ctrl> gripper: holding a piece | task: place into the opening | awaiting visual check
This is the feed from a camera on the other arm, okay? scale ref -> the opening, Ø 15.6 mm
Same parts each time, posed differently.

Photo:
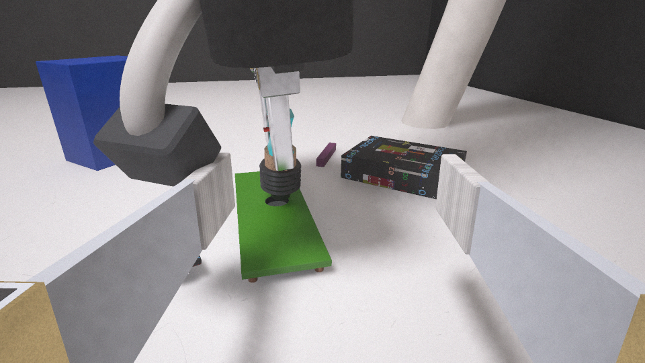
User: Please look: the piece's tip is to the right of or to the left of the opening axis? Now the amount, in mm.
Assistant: 2.8 mm right
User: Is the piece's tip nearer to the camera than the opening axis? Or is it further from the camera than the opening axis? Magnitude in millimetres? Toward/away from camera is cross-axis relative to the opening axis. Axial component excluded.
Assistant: 2.4 mm further
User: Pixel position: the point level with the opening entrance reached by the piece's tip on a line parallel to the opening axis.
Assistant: (280, 198)
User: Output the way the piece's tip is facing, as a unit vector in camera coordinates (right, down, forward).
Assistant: [-0.06, 0.84, 0.54]

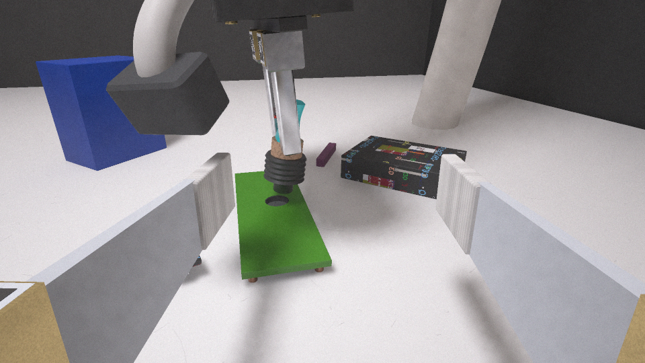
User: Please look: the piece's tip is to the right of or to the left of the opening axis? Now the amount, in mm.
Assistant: 4.5 mm right
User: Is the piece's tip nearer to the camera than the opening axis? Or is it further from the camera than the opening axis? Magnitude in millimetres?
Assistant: 0.7 mm further
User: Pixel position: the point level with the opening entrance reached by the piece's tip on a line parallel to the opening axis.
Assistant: (283, 199)
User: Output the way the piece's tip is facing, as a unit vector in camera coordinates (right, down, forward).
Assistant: [-0.13, 0.92, 0.37]

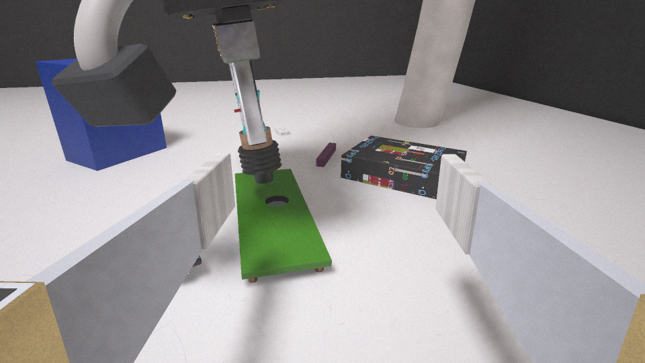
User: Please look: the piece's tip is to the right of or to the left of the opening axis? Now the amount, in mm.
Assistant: 7.8 mm left
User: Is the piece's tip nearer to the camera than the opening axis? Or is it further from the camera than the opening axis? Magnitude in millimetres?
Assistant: 9.4 mm further
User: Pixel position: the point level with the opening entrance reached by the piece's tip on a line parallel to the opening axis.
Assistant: (265, 195)
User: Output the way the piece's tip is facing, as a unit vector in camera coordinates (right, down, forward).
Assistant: [0.12, 0.92, 0.37]
